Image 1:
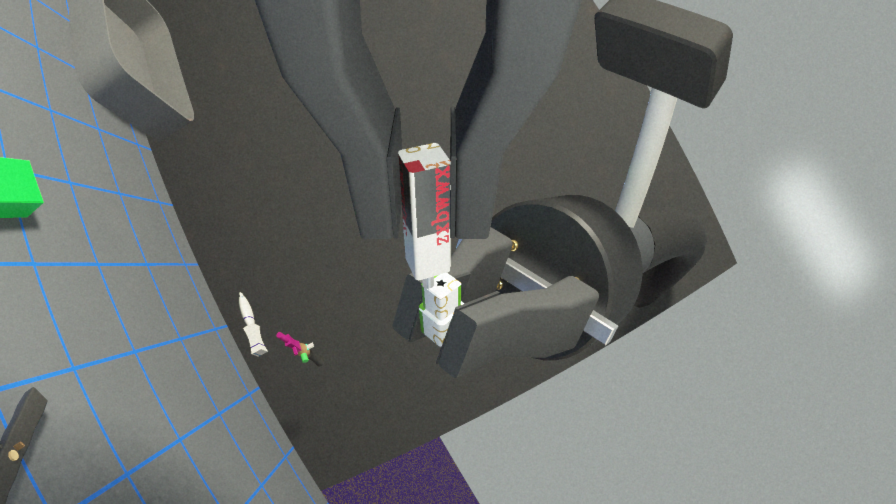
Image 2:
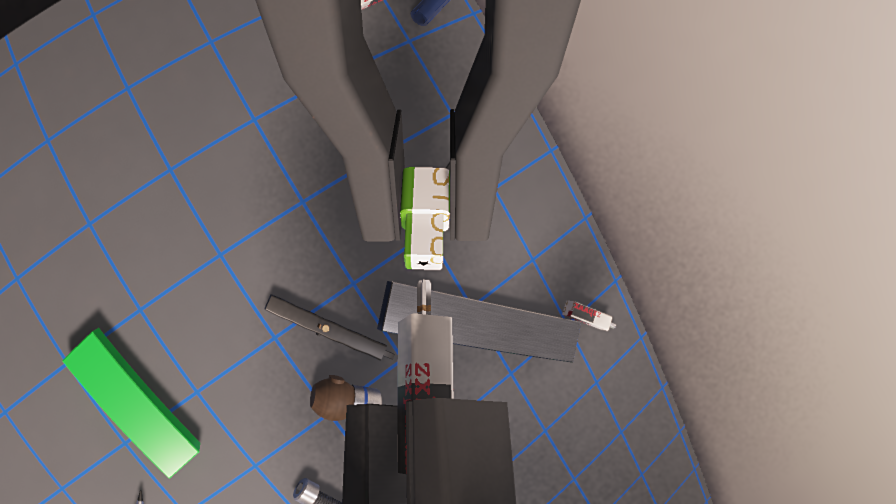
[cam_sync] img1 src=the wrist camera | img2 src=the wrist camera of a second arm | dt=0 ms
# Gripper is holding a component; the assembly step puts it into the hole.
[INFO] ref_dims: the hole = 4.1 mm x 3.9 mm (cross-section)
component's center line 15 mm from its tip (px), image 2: (424, 338)
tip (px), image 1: (428, 286)
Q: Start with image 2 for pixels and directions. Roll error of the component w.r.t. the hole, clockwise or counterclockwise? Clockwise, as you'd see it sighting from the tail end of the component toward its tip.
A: clockwise
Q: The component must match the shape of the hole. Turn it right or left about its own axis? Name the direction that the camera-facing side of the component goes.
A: left
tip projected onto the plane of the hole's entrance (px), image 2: (424, 270)
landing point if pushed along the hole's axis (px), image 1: (428, 292)
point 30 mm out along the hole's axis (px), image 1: (438, 209)
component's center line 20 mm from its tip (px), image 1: (426, 240)
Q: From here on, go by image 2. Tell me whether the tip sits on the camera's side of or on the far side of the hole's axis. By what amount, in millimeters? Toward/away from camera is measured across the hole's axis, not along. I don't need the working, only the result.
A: 6 mm to the far side
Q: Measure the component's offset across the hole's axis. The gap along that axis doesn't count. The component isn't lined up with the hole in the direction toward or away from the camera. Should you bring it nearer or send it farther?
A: Nearer
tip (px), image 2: (424, 280)
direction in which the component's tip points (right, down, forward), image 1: [0.00, 0.72, 0.70]
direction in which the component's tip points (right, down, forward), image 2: [-0.02, -0.93, 0.36]
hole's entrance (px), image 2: (423, 263)
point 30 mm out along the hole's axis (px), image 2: (419, 385)
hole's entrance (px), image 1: (441, 283)
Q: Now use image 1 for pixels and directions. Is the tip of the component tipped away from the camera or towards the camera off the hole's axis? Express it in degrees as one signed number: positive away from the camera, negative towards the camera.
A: 1
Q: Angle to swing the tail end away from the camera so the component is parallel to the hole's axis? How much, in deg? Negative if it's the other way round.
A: 1
